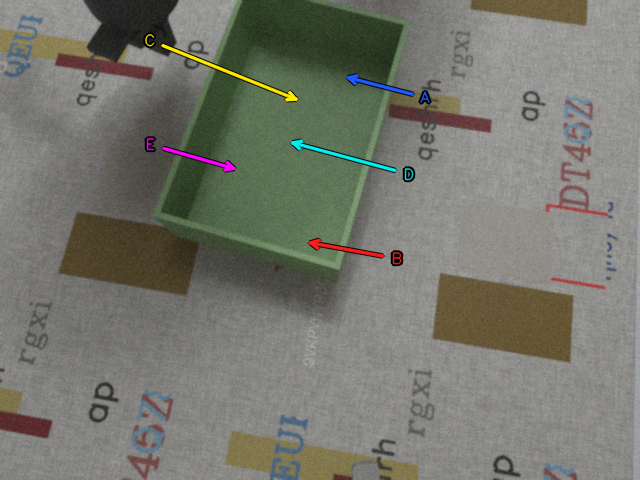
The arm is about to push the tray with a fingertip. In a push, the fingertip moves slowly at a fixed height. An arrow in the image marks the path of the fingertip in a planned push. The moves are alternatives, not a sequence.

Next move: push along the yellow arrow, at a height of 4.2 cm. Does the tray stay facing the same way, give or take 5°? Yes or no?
No

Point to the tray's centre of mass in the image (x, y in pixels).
(291, 136)

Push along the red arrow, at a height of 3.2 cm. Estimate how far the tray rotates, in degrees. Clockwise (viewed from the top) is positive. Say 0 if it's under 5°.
14
